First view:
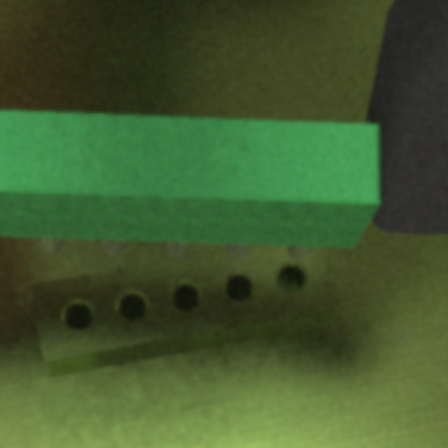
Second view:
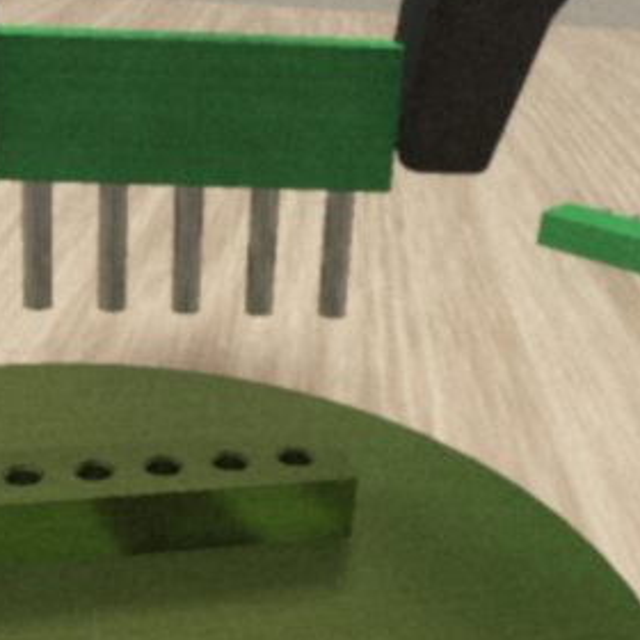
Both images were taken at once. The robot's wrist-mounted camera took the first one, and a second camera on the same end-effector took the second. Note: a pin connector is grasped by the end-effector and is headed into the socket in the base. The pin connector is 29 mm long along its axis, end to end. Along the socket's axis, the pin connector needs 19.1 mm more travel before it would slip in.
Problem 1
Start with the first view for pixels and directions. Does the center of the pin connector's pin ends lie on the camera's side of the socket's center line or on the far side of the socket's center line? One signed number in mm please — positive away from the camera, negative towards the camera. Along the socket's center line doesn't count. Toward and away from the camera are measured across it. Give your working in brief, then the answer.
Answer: The first view: bottom at (176, 246), socket at (186, 295)
The second view: bottom at (185, 310), socket at (162, 465)
Let g be the gap along the axis, d the offset away from the first view's camera, and s the offset to the right in the first view
s ≈ -1.7 mm
In the first view it looks 6.3 mm out along the axis: 0.36 g + 0.93 d + 0.01 s = 6.3
In the second view it looks 16.9 mm out along the axis: 0.88 g - 0.48 d + 0.01 s = 16.9
Solving: g = 18.9 mm, d = -0.5 mm
So: -0.5
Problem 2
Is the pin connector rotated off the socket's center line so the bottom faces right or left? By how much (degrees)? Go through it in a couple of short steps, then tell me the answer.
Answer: Bottom at (176, 246)
20 mm back along its center line: (181, 188)
If it were straight, that would be at (179, 175)
The difference has a component of 2.9 px right
At about 8.92 px/mm, that's 2.9 / 8.92 = 0.3 mm
Its upper end leans asin(0.3 / 20) = 1° that way, so its bottom points left
So: Left, 1 deg
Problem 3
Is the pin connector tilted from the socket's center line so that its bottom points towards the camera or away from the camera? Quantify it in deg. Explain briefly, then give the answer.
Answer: Bottom at (176, 246)
20 mm back along its center line: (181, 188)
If it were straight, that would be at (179, 175)
The difference has a component of 12.6 px towards the camera
At about 8.11 px/mm, that's 12.6 / 8.11 = 1.6 mm
Its upper end leans asin(1.6 / 20) = 5° that way, so its bottom points away from the camera
So: Away, 5 deg
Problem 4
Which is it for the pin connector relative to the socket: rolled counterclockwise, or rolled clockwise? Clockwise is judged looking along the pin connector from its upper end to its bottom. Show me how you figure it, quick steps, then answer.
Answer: Across its bottom, its midline runs from (41, 242) to (310, 250)
Matched to the socket, that would run from (42, 269) to (307, 223)
So it's rolled about 12° clockwise
So: Clockwise
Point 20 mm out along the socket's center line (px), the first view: (189, 241)
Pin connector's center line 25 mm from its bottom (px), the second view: (193, 75)
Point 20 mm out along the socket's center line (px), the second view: (170, 303)
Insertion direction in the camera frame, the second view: [-0.05, 0.91, 0.40]
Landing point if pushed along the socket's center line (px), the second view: (177, 464)
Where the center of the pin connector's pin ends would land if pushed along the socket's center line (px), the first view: (174, 298)
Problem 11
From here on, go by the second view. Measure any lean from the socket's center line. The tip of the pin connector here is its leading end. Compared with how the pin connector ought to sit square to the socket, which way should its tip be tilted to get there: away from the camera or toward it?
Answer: Away from the camera
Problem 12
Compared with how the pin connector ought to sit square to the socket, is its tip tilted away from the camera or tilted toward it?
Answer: Toward it
